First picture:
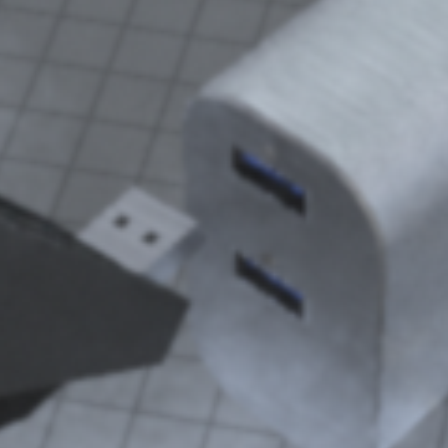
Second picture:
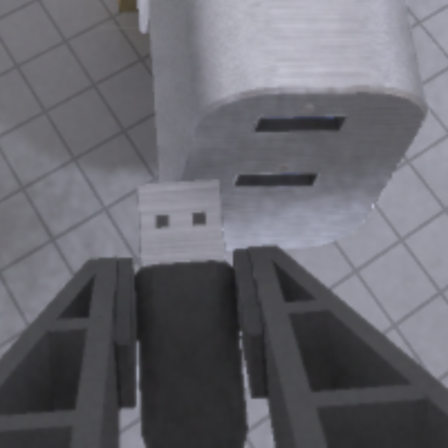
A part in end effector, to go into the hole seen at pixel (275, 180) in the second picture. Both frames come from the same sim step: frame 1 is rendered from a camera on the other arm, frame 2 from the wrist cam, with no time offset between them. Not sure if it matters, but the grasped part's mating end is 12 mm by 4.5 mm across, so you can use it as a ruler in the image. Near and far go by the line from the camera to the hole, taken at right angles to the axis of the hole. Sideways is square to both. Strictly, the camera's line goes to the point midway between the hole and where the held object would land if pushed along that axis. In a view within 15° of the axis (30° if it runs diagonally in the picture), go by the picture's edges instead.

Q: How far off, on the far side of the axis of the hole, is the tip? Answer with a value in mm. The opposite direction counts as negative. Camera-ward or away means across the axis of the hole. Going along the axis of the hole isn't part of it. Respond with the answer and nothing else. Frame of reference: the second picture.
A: -6.5

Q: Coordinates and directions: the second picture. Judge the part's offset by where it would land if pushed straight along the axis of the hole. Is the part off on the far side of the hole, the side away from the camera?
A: No

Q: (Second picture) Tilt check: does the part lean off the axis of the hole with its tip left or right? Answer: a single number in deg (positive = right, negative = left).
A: 1

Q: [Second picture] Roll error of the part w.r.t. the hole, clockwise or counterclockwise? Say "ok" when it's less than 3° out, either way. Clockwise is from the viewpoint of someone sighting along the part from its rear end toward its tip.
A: Counterclockwise

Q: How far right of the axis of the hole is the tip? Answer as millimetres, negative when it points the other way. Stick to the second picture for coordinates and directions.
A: -14.6

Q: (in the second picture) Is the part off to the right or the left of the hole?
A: It's off to the left.

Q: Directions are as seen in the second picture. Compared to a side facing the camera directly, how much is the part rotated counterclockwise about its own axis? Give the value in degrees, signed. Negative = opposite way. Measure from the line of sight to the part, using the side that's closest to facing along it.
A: 0

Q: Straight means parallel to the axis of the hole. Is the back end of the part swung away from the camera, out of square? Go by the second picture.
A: Yes
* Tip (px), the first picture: (170, 214)
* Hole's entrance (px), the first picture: (269, 285)
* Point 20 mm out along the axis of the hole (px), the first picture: (160, 377)
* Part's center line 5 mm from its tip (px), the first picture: (143, 238)
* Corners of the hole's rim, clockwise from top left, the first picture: (233, 248), (305, 297), (305, 321), (234, 273)
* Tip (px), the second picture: (178, 184)
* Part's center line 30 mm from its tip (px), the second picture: (193, 410)
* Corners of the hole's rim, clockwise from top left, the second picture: (238, 174), (318, 173), (312, 185), (233, 187)
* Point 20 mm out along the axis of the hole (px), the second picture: (292, 317)
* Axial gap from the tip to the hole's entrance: 2.0 mm
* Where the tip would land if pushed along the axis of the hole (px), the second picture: (177, 172)
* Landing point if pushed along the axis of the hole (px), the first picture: (180, 206)

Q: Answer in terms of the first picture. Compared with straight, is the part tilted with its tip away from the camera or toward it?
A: It's tilted with its tip toward the camera.

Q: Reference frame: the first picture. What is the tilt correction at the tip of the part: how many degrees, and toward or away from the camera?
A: 4° away from the camera

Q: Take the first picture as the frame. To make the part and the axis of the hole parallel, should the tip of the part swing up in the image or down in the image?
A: Down

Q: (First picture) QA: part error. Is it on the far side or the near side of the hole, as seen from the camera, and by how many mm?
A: Far side, 4.9 mm

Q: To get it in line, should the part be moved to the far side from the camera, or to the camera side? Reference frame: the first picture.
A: To the camera side, 4.9 mm.
